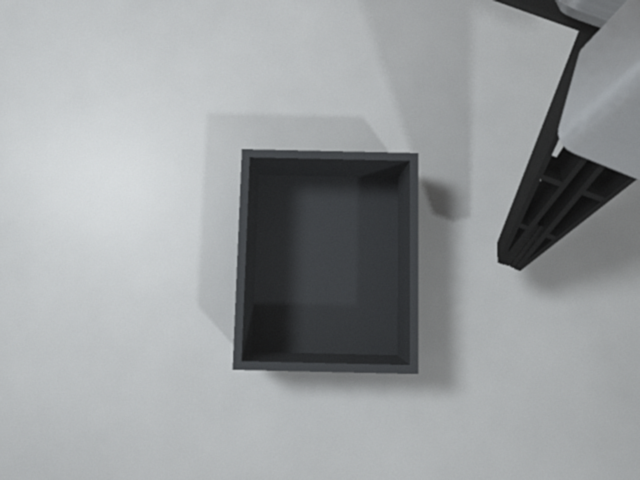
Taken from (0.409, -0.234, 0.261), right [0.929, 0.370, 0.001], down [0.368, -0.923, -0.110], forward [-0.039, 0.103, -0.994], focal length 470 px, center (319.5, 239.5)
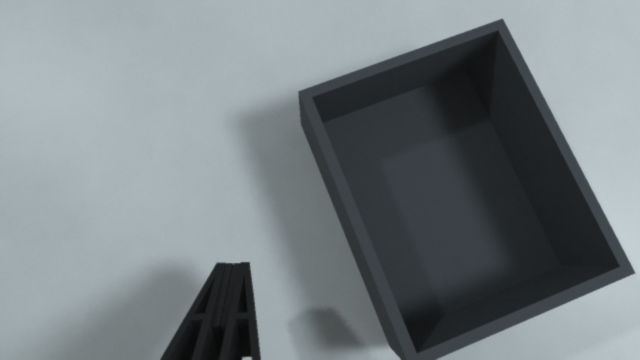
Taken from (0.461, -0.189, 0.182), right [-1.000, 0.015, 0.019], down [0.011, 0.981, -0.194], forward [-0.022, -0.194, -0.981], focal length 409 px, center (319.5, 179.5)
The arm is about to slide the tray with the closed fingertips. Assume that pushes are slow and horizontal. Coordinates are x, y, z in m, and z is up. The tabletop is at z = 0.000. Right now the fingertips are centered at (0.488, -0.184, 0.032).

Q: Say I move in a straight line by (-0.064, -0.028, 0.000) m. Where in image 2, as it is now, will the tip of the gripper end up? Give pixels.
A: (409, 197)

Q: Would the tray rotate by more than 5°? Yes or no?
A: No

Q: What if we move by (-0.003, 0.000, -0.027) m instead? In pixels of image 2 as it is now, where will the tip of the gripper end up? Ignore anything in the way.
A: (255, 275)

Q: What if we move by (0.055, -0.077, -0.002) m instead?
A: (100, 81)

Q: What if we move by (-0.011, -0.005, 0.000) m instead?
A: (266, 263)
